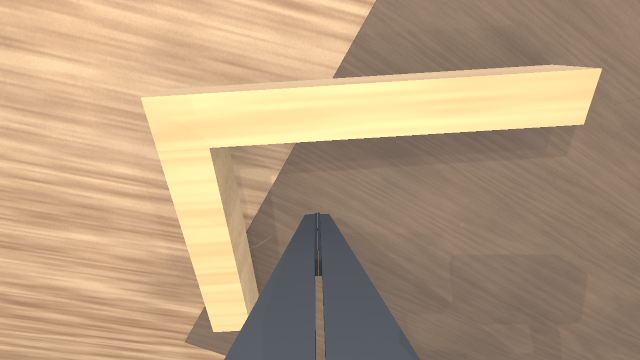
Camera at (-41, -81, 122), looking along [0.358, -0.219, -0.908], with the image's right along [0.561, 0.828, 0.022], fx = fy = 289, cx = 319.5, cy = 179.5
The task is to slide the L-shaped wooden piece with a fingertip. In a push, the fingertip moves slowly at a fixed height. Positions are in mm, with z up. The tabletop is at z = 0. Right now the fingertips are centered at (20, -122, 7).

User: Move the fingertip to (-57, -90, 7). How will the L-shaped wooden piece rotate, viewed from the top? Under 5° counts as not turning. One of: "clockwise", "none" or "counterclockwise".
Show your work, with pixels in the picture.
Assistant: The push goes from (317, 220) to (267, 19).
In the picture, it goes mostly up.
The center of mass is at (302, 163).
The push's line passes through the center of mass.
Pushing up, through the center of mass, slides it with almost no turn.
Answer: none

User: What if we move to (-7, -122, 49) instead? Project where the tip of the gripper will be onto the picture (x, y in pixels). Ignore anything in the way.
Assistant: (268, 231)

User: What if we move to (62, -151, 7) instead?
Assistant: (316, 299)
